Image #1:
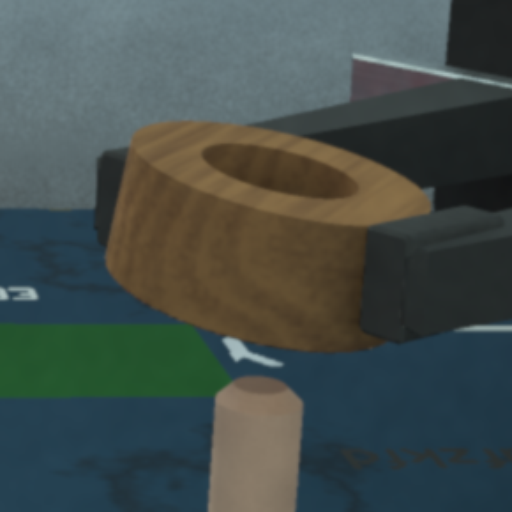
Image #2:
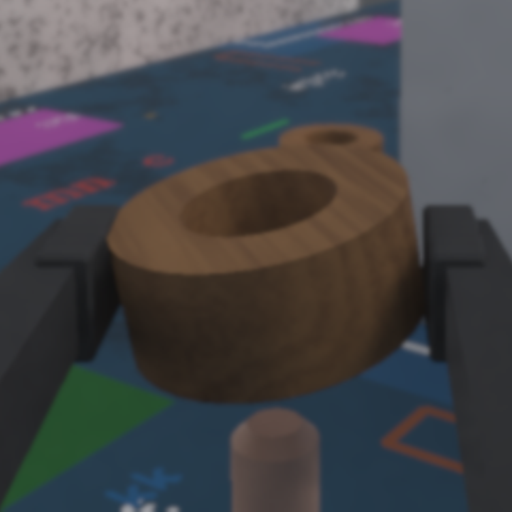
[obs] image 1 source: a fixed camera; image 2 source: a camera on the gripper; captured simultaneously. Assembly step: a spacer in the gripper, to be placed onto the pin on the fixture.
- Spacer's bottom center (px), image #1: [250, 291]
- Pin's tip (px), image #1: [260, 385]
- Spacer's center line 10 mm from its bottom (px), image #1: [269, 213]
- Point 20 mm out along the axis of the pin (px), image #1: [271, 226]
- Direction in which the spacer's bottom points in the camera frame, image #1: [-0.17, 0.94, 0.29]
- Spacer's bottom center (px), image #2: [280, 319]
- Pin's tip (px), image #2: [274, 422]
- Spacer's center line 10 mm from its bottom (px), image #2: [266, 243]
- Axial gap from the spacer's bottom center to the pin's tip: 12.1 mm
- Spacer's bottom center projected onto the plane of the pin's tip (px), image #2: [282, 413]
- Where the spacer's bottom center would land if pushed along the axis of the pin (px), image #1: [243, 386]
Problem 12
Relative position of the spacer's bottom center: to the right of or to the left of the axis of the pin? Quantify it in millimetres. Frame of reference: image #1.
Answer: 2.0 mm left
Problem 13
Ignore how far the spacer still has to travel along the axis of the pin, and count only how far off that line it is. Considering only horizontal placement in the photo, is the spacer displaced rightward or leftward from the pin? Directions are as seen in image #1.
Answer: It's displaced leftward.
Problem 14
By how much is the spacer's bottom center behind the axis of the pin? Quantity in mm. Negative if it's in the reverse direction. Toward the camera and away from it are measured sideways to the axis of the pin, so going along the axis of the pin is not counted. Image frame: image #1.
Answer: -1.2
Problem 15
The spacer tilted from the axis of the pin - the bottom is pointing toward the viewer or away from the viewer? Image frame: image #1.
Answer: Away
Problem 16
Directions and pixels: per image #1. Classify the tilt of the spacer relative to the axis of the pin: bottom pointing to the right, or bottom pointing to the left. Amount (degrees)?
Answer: 9 degrees left
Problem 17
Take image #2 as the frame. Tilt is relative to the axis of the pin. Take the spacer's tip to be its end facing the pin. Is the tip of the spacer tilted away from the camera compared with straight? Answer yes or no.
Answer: yes
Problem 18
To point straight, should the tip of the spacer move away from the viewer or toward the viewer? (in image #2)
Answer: toward
